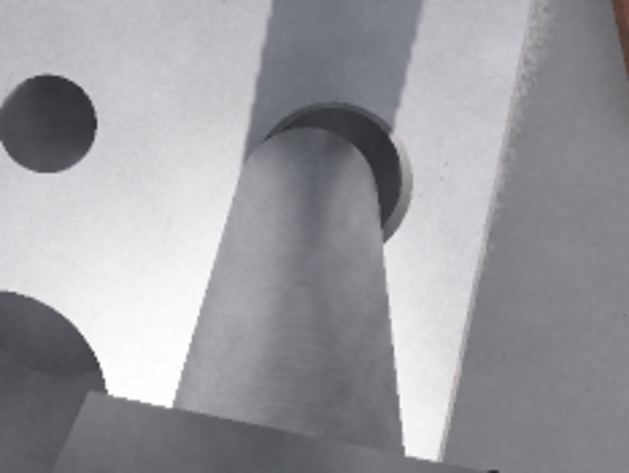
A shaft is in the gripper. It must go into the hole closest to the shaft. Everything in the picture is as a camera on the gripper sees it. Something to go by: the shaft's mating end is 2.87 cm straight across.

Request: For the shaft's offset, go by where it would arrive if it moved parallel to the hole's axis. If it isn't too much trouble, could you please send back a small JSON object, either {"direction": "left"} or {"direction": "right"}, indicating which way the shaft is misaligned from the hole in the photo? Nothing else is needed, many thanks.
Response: {"direction": "left"}
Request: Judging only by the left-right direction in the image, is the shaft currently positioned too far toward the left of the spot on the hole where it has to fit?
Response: Yes
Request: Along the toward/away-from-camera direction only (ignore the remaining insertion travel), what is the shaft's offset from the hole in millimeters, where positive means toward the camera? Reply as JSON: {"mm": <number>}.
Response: {"mm": -2.5}
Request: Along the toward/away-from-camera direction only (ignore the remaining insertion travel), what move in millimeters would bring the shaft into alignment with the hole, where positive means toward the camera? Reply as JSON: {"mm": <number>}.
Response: {"mm": 2.5}
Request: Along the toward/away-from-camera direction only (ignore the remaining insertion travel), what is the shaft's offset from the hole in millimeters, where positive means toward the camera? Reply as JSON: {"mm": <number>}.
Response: {"mm": -2.5}
